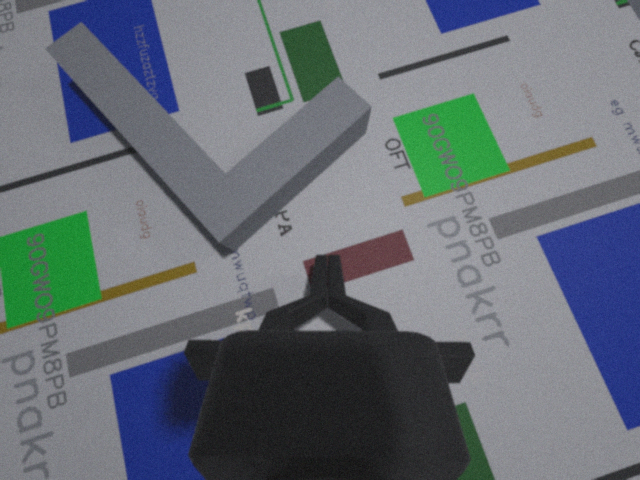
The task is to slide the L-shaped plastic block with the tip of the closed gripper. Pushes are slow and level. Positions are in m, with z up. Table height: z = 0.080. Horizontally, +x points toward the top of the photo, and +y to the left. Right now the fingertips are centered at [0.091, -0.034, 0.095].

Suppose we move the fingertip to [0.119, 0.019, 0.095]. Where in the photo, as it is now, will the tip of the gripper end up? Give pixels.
[224, 207]

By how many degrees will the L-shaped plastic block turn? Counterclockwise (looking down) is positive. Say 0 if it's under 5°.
-8

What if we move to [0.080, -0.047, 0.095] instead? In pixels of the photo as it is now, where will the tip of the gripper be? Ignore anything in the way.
[354, 284]

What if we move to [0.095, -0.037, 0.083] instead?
[333, 256]

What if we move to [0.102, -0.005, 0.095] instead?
[269, 240]
